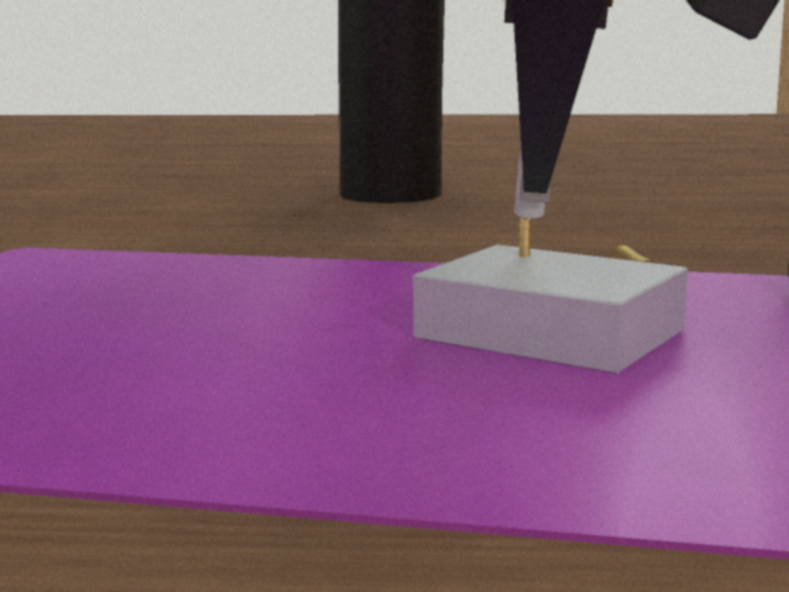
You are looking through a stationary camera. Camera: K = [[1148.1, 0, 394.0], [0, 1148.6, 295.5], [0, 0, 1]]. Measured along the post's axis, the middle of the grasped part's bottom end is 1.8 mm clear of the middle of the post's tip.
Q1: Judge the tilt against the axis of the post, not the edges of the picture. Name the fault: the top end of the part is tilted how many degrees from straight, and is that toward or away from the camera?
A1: 10 degrees toward the camera
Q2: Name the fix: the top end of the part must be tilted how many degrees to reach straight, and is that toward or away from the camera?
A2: 10 degrees away from the camera
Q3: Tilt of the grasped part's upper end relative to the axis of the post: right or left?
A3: Right
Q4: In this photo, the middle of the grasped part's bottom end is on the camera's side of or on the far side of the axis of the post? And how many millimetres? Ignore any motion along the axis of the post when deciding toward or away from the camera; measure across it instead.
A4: Unclear from this view: somewhere between 5.0 mm to the camera's side and 6.0 mm to the far side. I'd look again from closer, or from another side.
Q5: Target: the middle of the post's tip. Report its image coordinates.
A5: (525, 218)
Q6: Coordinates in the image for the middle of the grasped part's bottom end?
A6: (529, 213)
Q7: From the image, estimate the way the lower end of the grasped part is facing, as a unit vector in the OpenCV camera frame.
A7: [-0.04, 0.91, 0.41]
